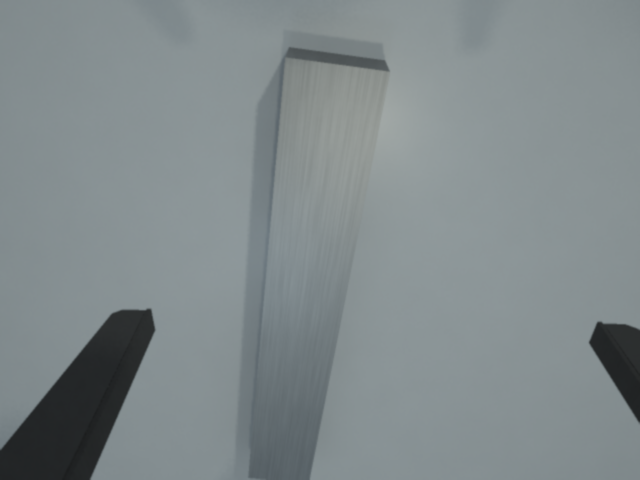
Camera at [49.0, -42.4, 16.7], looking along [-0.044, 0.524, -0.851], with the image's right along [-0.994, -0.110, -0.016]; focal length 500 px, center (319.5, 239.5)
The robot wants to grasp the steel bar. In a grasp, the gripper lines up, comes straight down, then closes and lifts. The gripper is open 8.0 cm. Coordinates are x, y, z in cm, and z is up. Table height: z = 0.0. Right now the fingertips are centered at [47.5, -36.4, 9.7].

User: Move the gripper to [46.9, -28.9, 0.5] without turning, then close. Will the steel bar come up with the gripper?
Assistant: Yes
